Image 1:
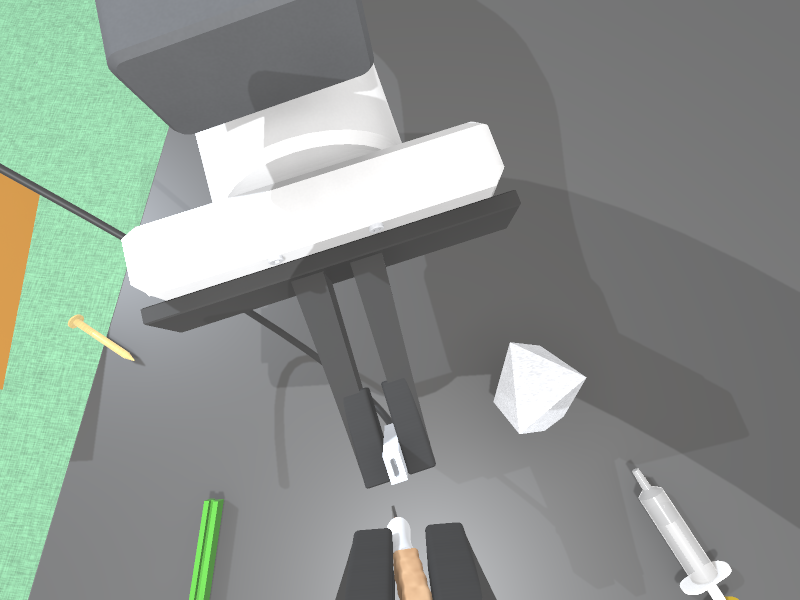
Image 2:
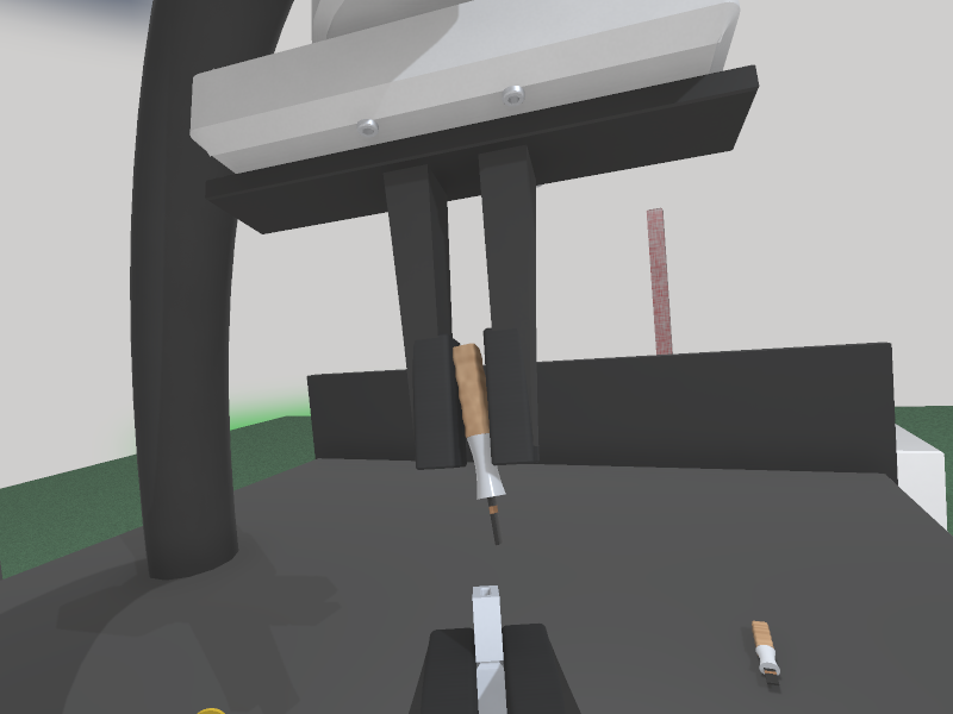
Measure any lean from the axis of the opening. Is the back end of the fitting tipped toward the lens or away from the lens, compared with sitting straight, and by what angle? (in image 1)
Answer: Away from the lens, 2°

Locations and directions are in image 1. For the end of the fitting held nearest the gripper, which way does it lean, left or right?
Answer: right

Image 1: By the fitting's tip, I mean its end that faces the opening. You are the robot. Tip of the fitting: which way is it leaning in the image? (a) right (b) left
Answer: b

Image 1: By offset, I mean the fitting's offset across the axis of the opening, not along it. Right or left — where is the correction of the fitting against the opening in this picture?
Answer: Right

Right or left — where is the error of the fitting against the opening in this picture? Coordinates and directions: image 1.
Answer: Left

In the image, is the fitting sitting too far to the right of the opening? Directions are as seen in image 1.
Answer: No

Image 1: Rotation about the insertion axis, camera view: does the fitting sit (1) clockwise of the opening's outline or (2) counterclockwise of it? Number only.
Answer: 1

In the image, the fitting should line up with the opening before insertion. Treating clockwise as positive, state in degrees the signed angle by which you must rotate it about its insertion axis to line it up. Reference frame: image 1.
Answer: -14°

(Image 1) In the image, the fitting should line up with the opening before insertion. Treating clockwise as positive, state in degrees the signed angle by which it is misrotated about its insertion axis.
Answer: +14°

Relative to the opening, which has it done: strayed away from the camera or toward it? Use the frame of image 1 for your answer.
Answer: away

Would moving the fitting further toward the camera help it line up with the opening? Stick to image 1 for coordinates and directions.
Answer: Yes
